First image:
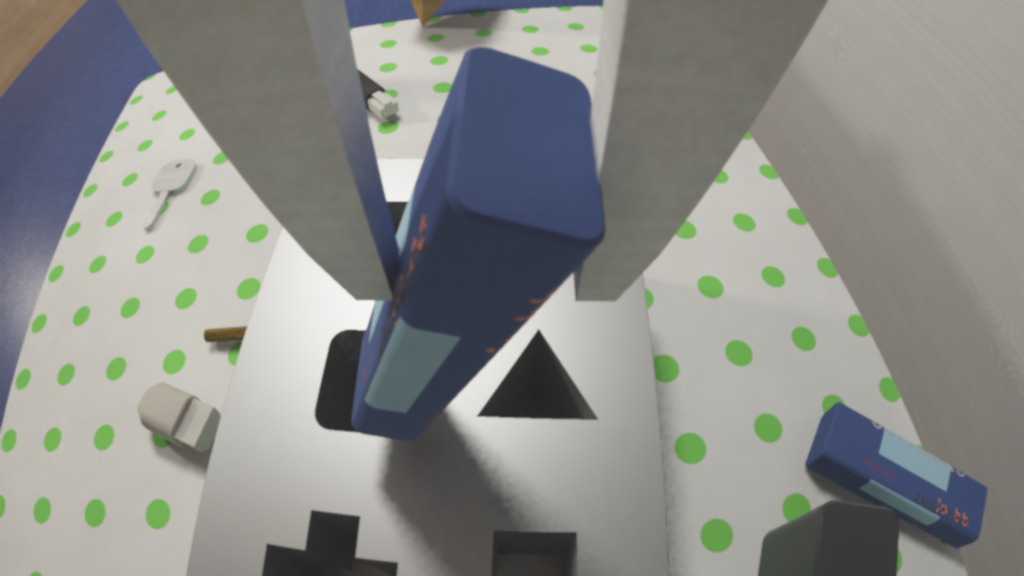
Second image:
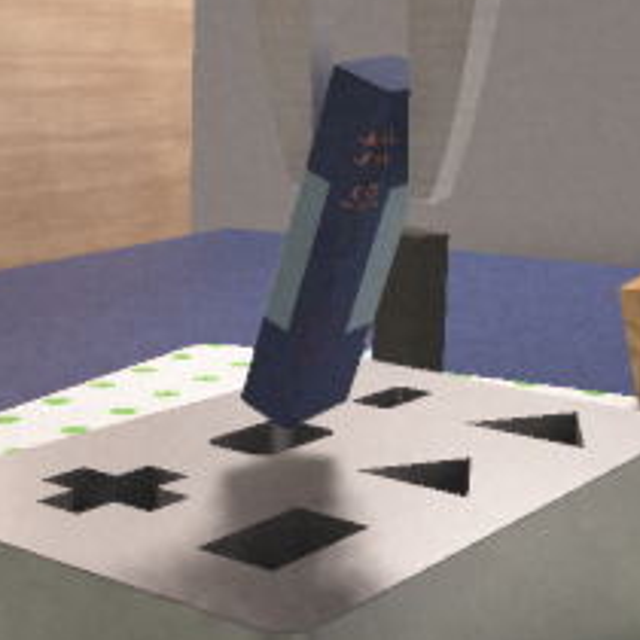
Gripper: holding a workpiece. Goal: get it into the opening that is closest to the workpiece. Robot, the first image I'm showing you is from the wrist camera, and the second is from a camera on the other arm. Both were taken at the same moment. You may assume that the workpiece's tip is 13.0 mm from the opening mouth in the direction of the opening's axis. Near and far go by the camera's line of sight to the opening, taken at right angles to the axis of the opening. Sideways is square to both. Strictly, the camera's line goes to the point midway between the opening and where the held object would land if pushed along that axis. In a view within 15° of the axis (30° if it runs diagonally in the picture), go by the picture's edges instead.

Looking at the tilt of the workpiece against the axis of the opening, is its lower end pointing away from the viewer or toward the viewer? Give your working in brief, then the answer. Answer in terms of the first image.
Lower end at (390, 384)
50 mm back along its center line: (445, 283)
If it were straight, that would be at (332, 243)
The difference has a component of 69.0 px toward the viewer
At about 5.09 px/mm, that's 69.0 / 5.09 = 13.6 mm
Its top leans asin(13.6 / 50) = 16° that way, so its lower end points away from the viewer
So: away
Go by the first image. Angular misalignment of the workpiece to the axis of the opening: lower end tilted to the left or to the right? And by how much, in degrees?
left, 15°
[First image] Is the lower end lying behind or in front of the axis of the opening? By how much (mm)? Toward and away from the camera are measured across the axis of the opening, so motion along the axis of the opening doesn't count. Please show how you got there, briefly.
The first image: lower end at (390, 384), opening at (357, 378)
The second image: lower end at (294, 399), opening at (272, 436)
Let g be the gap along the axis, d the offset away from the first image's camera, and s the offset to the right in the first image
s ≈ 6.6 mm
In the first image it looks -4.8 mm out along the axis: 0.5 g + 0.86 d - 0.04 s = -4.8
In the second image it looks 8.7 mm out along the axis: 0.96 g + 0.27 d - 0.03 s = 8.7
Solving: g = 12.9 mm, d = -12.7 mm
So: in front, 12.7 mm
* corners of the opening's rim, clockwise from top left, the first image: (332, 328), (403, 331), (387, 435), (310, 428)
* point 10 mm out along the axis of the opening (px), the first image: (348, 360)
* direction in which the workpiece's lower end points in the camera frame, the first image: [-0.36, 0.46, 0.81]
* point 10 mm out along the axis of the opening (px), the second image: (273, 397)
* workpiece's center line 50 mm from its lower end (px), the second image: (351, 211)
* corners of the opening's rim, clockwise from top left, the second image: (199, 442), (278, 417), (342, 431), (264, 458)
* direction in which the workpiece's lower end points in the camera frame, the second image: [-0.29, 0.87, 0.39]
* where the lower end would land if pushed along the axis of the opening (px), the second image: (293, 453)
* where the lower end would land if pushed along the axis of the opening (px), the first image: (400, 407)
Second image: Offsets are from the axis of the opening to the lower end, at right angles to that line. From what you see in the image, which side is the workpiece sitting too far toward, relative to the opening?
The right
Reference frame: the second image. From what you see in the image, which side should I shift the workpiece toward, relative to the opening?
The left
